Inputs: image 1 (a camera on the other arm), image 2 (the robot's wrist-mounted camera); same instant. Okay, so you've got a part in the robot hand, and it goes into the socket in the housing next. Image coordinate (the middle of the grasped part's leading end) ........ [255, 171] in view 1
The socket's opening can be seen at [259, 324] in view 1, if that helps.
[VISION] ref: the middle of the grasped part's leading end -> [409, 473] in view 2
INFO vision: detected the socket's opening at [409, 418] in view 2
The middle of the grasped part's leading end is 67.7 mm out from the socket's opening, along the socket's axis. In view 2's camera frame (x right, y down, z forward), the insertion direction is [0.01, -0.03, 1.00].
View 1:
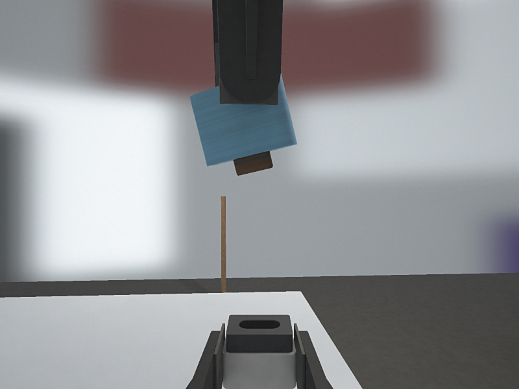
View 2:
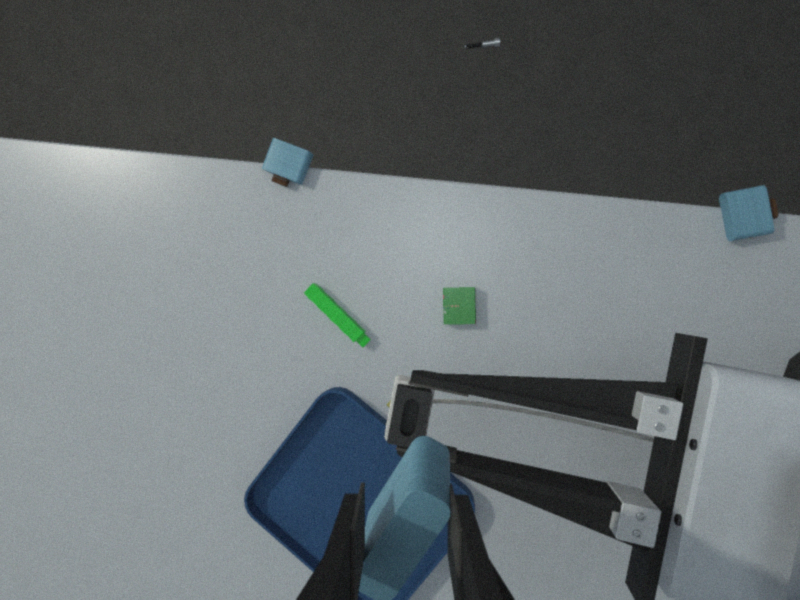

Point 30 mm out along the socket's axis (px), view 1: [259, 258]
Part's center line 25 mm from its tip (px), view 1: [240, 113]
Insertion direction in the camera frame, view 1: [0.00, 0.99, 0.12]
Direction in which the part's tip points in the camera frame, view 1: [0.23, 0.97, 0.08]
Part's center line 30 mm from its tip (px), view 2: [402, 532]
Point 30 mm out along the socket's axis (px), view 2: [410, 436]
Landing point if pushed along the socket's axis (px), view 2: [408, 421]
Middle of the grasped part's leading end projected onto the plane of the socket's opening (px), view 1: [255, 324]
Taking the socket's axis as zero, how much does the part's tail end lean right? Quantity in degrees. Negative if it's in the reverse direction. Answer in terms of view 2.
-4
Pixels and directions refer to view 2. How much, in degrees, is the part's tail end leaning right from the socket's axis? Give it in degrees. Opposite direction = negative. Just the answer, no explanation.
-4
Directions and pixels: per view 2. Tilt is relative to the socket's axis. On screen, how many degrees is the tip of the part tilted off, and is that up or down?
13°, up
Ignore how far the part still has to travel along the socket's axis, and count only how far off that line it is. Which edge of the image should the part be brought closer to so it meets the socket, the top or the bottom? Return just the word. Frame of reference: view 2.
top
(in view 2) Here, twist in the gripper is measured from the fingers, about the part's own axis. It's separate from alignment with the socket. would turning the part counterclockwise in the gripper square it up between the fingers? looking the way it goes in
yes
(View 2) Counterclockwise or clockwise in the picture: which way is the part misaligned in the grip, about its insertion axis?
clockwise
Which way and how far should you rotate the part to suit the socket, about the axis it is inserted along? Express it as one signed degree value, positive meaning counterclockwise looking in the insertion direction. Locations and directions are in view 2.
+19°
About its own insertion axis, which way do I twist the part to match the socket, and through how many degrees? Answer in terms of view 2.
Counterclockwise, through 19 degrees.
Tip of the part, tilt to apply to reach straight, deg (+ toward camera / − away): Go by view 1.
-2°
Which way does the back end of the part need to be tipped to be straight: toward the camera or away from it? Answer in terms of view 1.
The back end needs to be tipped toward the camera.
